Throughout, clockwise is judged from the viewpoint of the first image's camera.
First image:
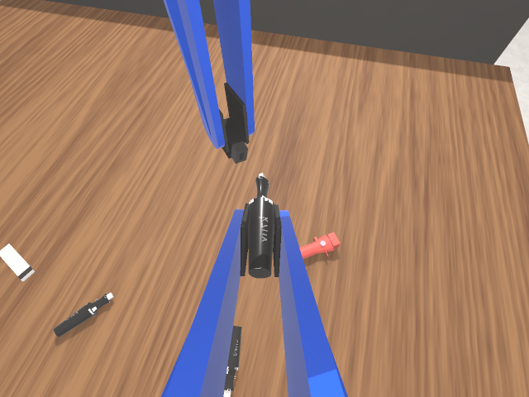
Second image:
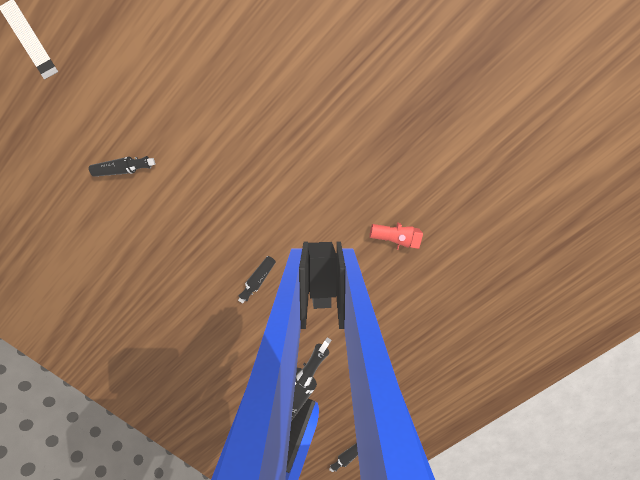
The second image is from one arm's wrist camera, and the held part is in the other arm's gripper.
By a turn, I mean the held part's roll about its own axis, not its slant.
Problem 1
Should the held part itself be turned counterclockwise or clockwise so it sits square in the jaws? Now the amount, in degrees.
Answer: Clockwise, 22 deg
